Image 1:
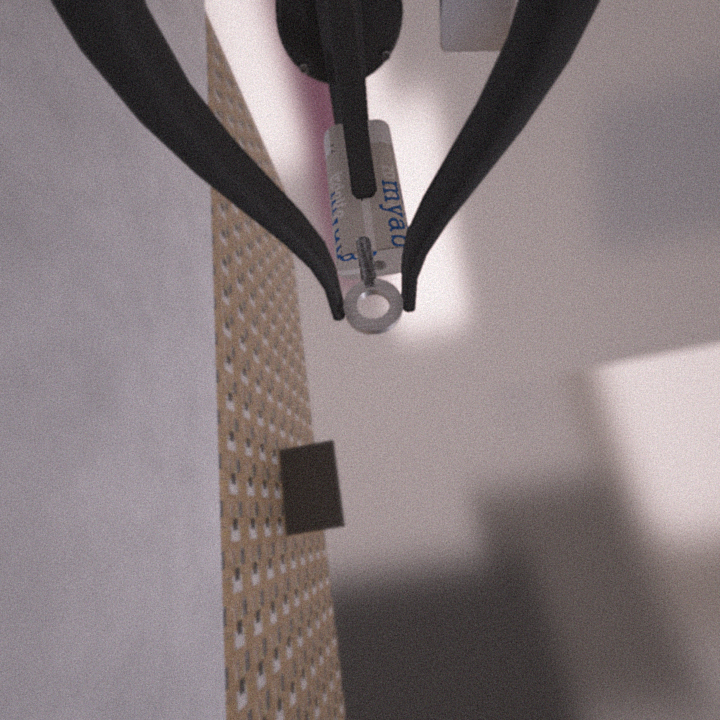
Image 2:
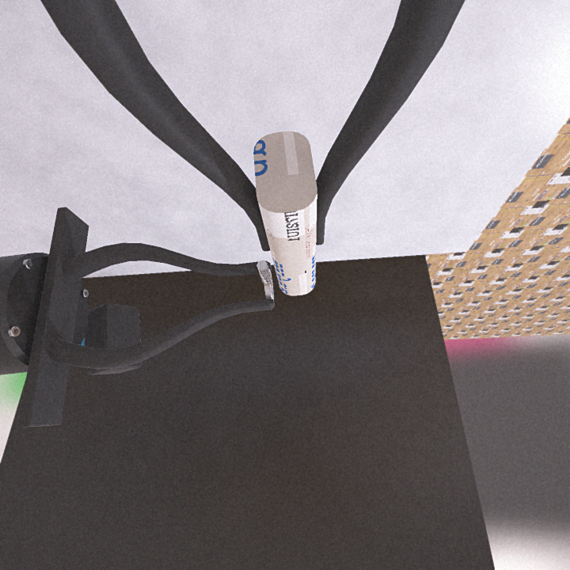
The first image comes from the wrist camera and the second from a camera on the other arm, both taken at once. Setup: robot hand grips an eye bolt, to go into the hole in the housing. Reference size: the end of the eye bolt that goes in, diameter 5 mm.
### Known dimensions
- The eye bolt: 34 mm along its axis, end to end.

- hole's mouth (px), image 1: (378, 265)
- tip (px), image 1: (363, 240)
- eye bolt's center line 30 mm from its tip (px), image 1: (375, 321)
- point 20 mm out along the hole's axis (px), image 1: (384, 314)
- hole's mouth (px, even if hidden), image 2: (297, 268)
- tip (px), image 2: (262, 264)
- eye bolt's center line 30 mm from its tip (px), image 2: (270, 289)
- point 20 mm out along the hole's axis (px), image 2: (299, 285)
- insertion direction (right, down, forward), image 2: [-0.08, -0.37, -0.92]
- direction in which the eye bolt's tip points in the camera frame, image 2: [-0.08, -0.39, -0.92]
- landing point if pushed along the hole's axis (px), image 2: (261, 264)
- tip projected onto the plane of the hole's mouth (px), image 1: (363, 238)

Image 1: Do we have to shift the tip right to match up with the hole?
yes

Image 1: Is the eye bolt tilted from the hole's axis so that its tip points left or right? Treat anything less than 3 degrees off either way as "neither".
neither

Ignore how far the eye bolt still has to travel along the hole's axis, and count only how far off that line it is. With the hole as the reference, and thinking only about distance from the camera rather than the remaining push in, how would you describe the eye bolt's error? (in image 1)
Closer to the camera than the target

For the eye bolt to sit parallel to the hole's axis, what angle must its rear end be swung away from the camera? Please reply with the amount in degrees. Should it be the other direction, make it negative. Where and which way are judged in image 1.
0
